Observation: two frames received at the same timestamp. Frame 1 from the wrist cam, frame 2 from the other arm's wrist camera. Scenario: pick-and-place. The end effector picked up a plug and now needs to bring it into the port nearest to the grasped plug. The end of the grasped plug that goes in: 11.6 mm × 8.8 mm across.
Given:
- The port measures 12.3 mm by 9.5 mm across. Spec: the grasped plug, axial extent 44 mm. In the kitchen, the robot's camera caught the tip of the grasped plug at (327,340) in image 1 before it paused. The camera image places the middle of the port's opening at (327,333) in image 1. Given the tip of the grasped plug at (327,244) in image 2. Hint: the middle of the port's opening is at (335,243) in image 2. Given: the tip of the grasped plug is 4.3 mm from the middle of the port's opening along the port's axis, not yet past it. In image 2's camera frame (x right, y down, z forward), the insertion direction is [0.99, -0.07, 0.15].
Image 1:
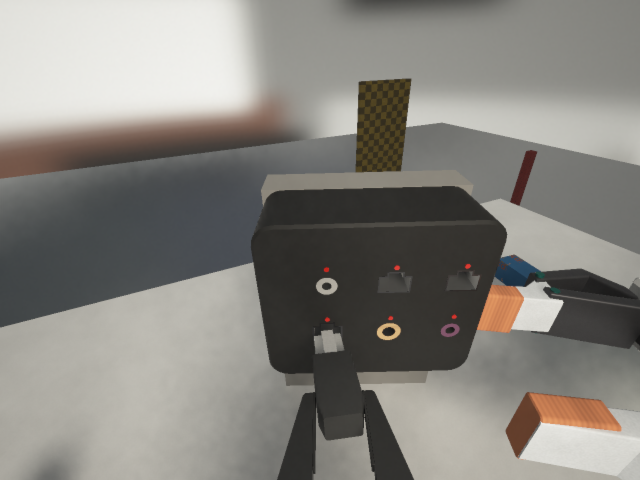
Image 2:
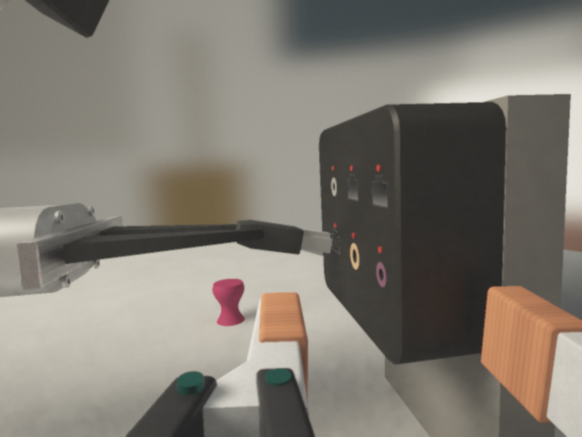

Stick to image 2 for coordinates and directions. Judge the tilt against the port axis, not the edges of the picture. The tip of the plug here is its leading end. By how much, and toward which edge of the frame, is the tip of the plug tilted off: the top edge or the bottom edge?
11.7° toward the bottom edge
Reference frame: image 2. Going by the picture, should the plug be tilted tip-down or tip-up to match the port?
tip-up
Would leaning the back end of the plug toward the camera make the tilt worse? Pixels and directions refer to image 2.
Yes
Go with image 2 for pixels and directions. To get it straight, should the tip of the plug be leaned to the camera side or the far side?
Lean it 8.1° to the camera side.
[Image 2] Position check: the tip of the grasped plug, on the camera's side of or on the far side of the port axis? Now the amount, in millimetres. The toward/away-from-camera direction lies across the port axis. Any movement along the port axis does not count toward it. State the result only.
Far side, 0.2 mm
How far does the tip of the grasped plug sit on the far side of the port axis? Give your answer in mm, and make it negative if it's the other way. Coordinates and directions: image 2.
0.2
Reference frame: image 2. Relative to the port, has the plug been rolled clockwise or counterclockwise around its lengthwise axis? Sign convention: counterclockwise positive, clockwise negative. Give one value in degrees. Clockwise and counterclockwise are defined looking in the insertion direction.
2.1
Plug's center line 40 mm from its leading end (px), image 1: (341,416)
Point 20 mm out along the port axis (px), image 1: (328,371)
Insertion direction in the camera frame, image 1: [-0.01, -0.51, 0.86]
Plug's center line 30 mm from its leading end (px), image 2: (266,235)
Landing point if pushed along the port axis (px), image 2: (335,243)
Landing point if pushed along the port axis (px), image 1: (327,333)
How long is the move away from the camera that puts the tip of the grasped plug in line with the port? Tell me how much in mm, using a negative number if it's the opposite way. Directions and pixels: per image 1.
-0.1
